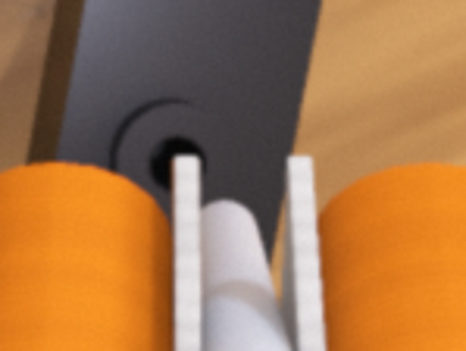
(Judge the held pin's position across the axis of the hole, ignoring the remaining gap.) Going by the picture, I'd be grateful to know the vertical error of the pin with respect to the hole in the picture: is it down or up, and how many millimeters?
Up, 0.6 mm
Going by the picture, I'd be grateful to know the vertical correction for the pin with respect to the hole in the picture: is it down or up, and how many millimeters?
Down, 0.6 mm
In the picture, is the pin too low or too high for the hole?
It's too high in the picture.
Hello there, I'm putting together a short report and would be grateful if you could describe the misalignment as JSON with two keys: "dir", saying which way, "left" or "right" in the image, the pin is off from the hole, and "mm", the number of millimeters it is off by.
{"dir": "left", "mm": 4.4}
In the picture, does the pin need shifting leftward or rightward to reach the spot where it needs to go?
It needs shifting rightward.
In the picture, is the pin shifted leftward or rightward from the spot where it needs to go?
It's shifted leftward.
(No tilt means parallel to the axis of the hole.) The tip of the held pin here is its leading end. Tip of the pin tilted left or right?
Right
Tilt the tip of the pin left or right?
Left
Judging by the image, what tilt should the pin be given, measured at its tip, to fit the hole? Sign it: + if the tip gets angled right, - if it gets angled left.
-8°
